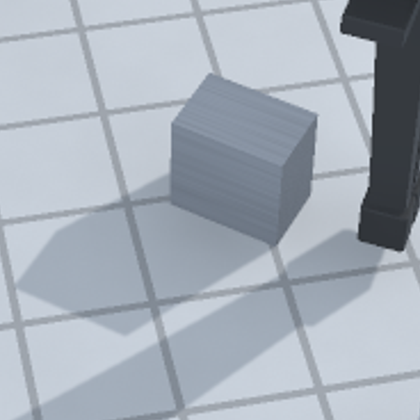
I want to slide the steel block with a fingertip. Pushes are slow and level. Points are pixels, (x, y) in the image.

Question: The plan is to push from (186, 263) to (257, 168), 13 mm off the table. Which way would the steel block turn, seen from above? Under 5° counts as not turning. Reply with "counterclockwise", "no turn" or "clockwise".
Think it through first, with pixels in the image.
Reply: In the image, it goes mostly up.
The center of mass is at (242, 159). Projected to the push's height, it's at (242, 168).
The push's line passes right of the center of mass.
Pushing up, right of the center of mass, turns it counterclockwise.
Answer: counterclockwise
